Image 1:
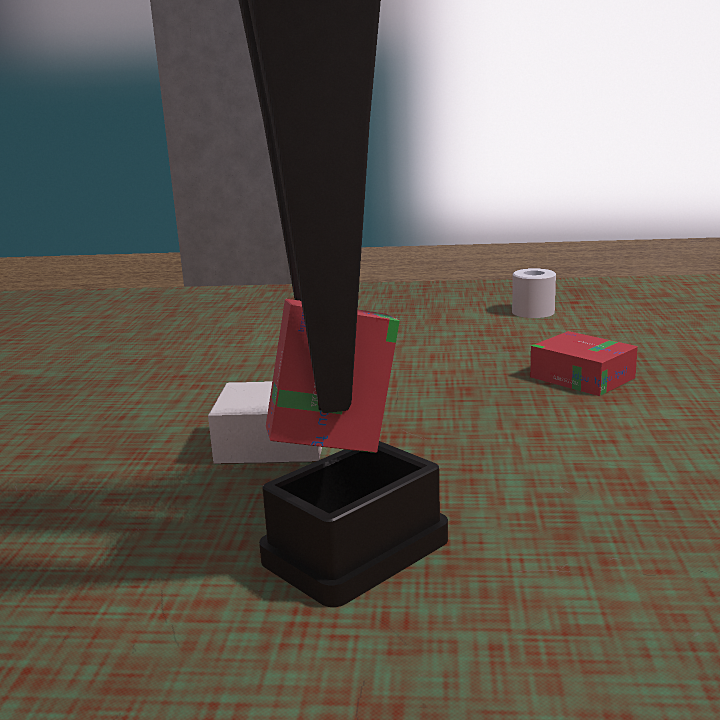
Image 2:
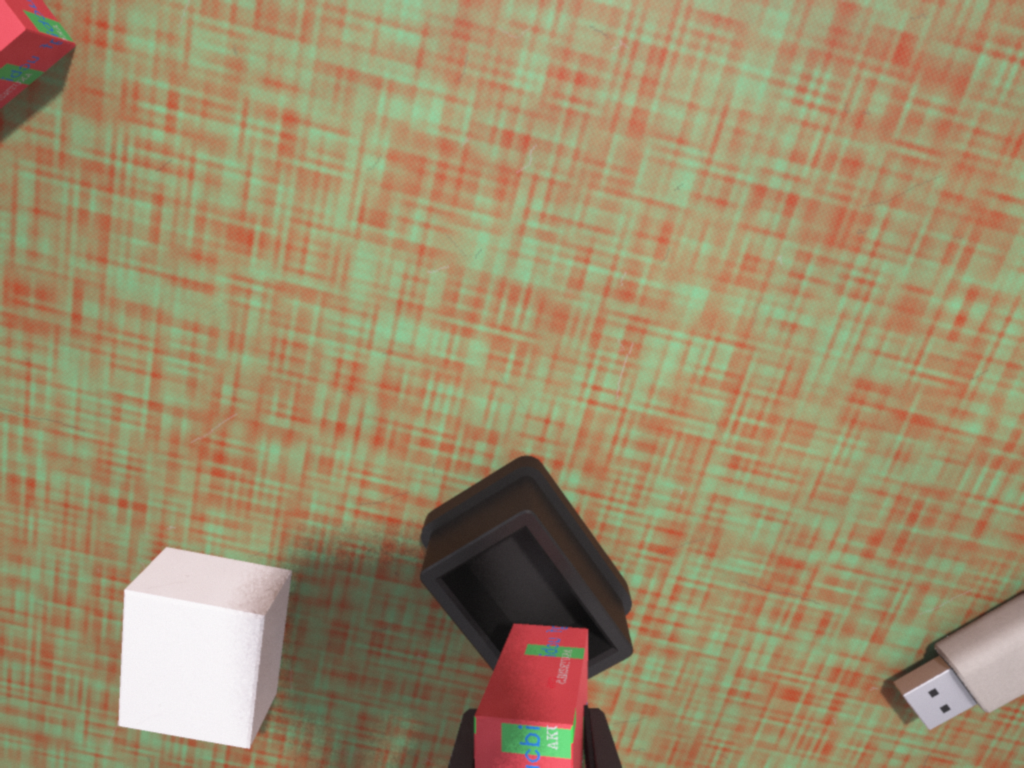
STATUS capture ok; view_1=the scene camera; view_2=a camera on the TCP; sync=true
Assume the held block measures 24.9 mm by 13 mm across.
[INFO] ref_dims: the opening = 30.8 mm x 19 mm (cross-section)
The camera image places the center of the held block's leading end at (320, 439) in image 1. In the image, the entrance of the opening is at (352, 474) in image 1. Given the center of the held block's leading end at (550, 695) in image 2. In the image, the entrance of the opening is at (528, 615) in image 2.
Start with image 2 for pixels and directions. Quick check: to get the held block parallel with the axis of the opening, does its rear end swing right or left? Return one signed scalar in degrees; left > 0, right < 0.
-8
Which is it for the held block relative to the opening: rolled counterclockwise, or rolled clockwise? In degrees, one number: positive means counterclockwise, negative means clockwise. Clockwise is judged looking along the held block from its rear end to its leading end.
-33
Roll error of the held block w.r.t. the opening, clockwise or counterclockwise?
Clockwise
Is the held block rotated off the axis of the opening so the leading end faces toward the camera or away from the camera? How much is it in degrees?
Away, 14 degrees
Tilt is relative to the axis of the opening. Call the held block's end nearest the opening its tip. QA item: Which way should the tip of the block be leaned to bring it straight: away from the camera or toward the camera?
The tip should be leaned 14° toward the camera.
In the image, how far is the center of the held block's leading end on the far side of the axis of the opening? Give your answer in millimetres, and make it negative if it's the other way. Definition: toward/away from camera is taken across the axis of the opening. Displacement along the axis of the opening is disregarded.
7.7
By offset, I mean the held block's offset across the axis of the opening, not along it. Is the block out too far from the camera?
Yes
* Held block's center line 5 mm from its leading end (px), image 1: (323, 419)
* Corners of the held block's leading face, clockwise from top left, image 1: (265, 427), (365, 438), (376, 453), (269, 441)
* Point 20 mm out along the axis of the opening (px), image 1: (347, 399)
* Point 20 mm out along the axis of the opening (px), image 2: (528, 691)
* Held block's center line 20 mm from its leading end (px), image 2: (534, 762)
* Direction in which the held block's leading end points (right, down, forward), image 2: [0.17, -0.05, 0.98]
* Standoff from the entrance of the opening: 12.1 mm
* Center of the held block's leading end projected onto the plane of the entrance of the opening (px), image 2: (548, 649)
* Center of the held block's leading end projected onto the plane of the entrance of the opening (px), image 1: (323, 485)
